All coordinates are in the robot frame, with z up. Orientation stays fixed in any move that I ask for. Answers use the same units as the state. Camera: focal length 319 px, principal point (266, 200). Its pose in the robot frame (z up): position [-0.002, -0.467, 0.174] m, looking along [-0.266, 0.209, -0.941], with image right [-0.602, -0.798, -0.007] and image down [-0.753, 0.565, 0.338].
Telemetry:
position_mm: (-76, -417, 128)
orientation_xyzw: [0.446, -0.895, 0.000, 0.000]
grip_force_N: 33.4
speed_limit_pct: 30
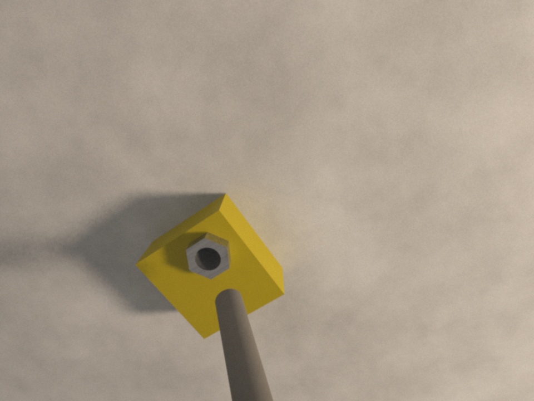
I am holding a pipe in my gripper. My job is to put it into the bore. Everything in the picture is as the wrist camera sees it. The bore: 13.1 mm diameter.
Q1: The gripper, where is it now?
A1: (-76, -417, 128)

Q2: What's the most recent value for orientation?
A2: [0.446, -0.895, 0.000, 0.000]
